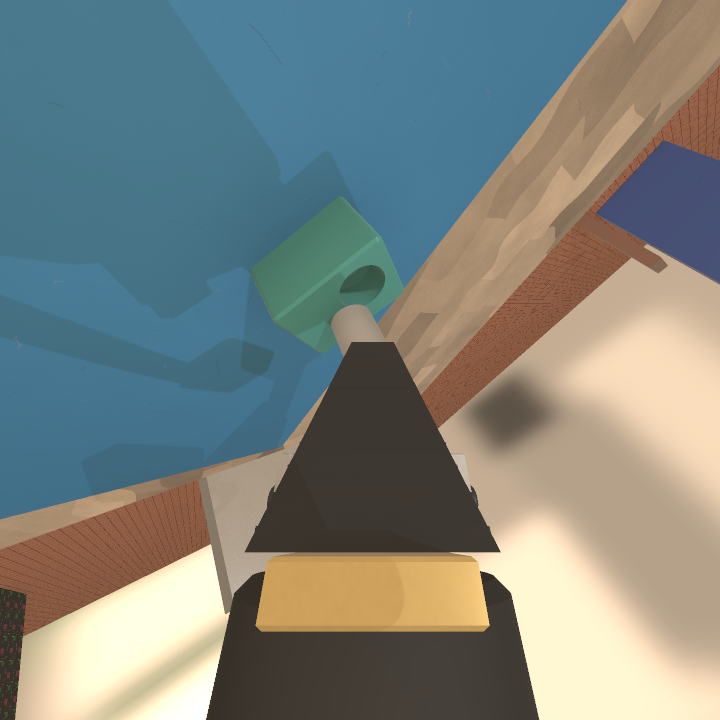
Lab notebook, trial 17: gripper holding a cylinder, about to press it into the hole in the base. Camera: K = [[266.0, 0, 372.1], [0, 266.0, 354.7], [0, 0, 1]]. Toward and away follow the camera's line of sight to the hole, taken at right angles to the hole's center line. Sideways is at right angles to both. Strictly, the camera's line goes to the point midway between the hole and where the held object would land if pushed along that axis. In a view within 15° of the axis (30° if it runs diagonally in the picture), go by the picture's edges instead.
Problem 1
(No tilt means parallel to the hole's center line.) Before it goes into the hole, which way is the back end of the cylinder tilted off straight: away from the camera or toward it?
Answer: The back end is tilted 6.3° toward the camera.
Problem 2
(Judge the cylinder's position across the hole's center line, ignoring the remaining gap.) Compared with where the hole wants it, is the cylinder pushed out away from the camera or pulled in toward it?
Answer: Pushed out
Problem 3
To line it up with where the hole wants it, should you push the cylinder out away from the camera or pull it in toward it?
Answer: Pull in
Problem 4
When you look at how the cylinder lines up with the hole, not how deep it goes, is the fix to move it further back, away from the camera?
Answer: No
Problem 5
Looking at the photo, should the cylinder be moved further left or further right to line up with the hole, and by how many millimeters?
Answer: Further right, 13.2 mm
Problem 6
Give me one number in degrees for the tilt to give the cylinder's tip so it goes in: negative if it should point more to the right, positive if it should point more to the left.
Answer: +6.0°
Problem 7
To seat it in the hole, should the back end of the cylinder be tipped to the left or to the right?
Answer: right
